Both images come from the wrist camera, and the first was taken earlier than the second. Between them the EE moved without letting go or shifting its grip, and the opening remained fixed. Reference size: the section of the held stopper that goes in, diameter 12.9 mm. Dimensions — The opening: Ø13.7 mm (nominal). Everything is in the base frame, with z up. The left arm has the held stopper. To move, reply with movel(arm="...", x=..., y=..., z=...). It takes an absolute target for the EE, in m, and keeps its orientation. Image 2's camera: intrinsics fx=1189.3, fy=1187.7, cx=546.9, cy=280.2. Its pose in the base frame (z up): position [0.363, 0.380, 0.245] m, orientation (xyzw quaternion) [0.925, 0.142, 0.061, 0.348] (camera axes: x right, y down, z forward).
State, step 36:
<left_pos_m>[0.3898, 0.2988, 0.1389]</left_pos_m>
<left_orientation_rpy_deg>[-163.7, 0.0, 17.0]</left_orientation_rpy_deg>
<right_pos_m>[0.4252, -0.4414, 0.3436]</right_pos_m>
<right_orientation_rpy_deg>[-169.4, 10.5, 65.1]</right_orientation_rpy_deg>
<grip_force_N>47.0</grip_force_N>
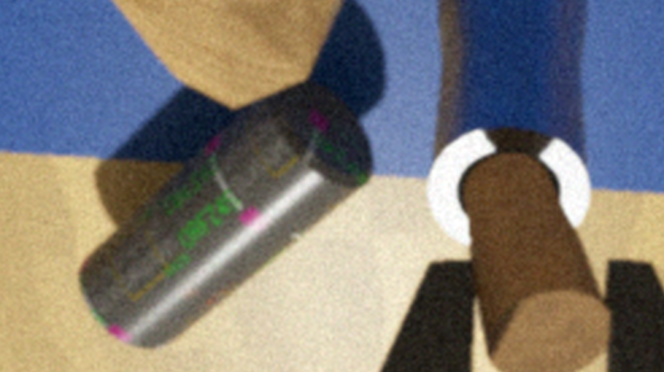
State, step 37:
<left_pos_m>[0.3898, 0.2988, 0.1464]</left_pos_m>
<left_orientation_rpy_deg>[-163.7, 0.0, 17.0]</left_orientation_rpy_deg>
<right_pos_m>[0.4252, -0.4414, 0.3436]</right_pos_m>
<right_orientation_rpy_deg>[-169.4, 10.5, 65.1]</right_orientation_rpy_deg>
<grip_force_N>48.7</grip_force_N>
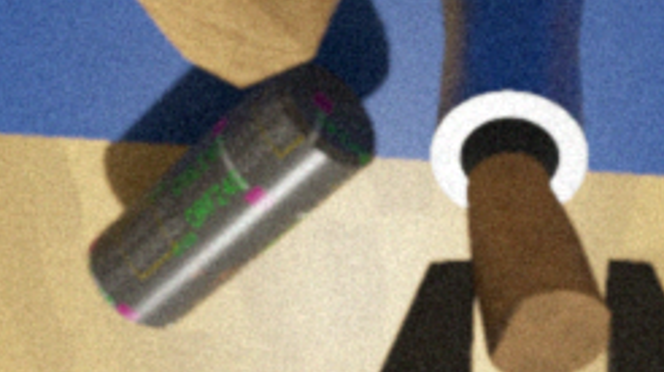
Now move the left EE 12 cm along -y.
movel(arm="left", x=0.3898, y=0.1788, z=0.1464)
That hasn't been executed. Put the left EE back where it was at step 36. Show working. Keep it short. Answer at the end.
Now at [0.3898, 0.2988, 0.1464]
Move by [0.0000, 0.0000, -0.0075]
x: 0.3898 + 0.0000 = 0.3898
y: 0.2988 + 0.0000 = 0.2988
z: 0.1464 - 0.0075 = 0.1389
Answer: movel(arm="left", x=0.3898, y=0.2988, z=0.1389)
